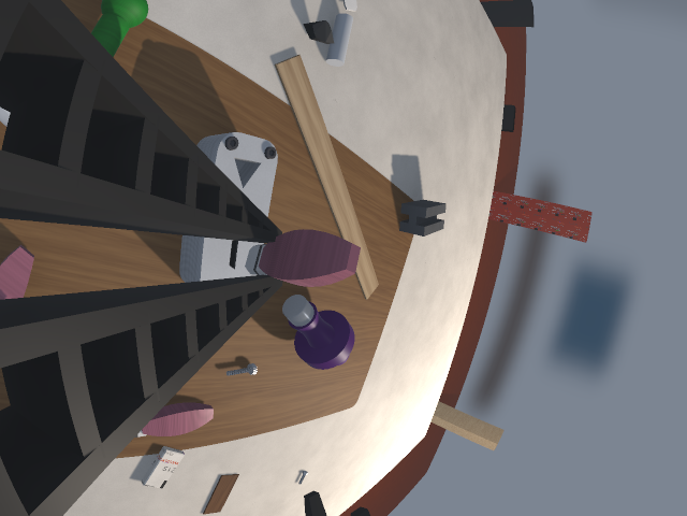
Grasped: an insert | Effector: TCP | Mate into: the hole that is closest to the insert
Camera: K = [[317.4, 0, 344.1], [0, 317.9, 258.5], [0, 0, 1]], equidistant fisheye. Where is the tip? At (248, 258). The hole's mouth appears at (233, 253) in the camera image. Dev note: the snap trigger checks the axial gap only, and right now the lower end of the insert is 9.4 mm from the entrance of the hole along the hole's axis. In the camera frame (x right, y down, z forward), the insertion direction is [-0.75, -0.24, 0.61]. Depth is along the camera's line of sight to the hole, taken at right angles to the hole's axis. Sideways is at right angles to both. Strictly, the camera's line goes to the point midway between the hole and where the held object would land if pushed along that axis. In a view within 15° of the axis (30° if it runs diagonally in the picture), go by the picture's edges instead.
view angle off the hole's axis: 33.4°
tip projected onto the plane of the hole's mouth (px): (237, 253)
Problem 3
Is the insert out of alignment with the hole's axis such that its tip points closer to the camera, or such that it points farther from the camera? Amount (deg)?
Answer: farther, 10.2°
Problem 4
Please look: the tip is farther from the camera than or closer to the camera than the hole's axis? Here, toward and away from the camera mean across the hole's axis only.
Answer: farther
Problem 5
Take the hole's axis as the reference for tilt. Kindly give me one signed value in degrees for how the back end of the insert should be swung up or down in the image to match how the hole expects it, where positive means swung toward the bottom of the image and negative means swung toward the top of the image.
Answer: +11.2°
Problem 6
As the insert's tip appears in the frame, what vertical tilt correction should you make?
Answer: Tip tilted up
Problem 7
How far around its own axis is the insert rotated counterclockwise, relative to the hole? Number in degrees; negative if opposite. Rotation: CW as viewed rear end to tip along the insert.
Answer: -17.7
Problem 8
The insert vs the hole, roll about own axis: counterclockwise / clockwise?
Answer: clockwise
